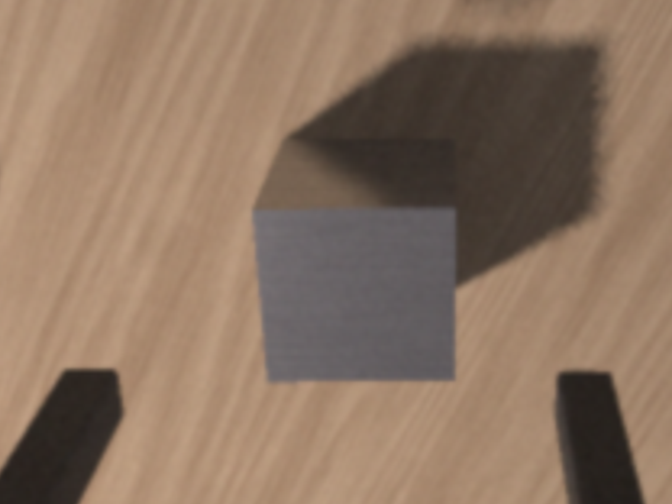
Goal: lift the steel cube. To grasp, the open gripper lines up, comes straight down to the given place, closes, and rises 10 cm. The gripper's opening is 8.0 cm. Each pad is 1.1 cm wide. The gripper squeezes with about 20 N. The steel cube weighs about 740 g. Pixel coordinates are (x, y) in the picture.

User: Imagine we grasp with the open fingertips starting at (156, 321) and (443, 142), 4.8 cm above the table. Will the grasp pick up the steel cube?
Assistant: No.
